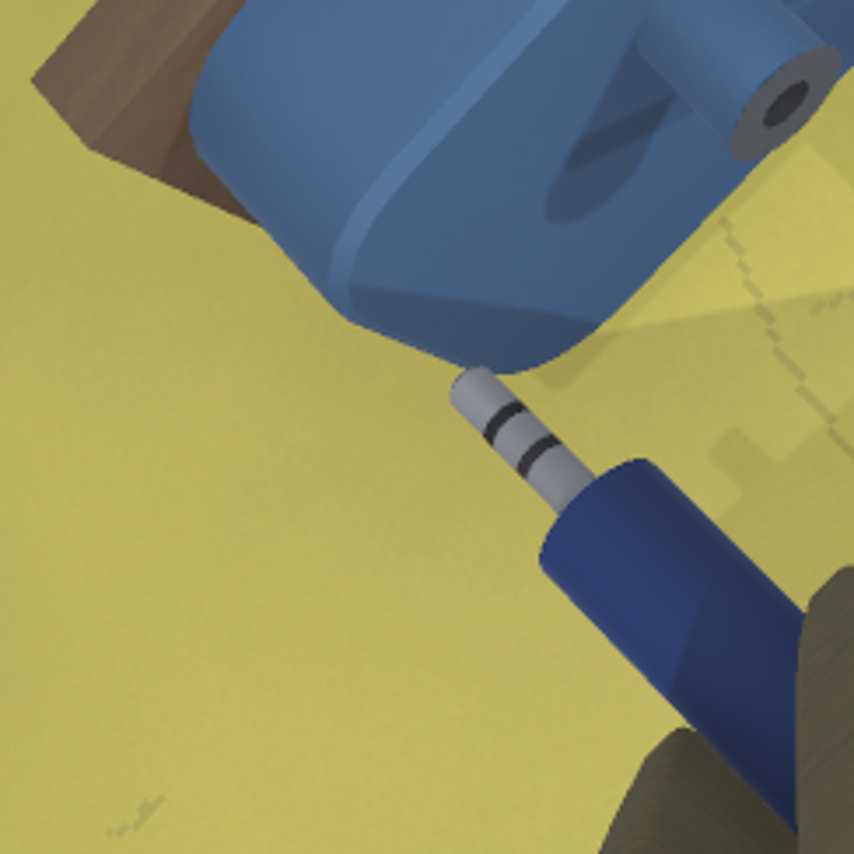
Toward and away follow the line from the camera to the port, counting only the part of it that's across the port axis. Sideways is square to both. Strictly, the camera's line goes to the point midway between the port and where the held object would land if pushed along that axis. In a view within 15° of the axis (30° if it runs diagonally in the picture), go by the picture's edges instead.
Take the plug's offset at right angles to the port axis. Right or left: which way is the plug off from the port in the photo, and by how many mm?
Left, 28.8 mm
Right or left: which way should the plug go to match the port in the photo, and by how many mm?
Right, 28.8 mm
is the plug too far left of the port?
yes
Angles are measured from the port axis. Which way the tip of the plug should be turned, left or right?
It should be turned to the right.
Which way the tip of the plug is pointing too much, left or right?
It points too much to the left.
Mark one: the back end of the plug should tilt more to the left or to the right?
left
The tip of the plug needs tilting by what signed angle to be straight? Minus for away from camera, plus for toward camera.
+5°
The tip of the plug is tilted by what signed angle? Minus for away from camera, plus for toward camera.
-5°
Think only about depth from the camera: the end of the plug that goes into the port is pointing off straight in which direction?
Away from the camera
